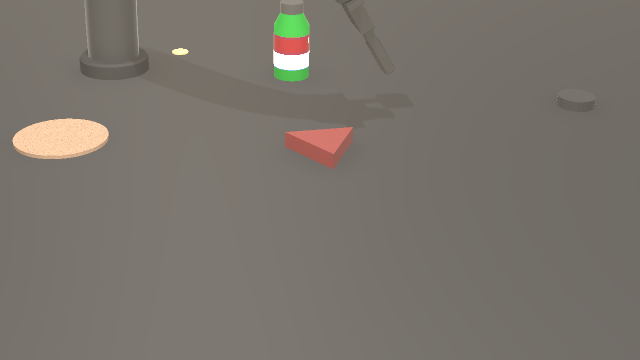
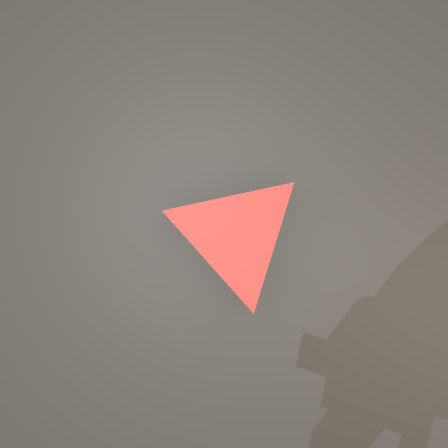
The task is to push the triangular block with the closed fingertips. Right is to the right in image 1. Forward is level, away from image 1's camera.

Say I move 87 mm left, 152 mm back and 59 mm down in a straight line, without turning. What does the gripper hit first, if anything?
The triangular block
